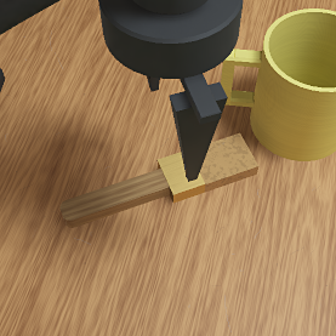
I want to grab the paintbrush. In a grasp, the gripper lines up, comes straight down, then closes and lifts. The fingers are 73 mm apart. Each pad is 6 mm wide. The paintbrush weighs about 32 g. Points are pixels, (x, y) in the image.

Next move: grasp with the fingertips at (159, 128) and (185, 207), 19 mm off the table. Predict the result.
The fingers miss it, and close on air.
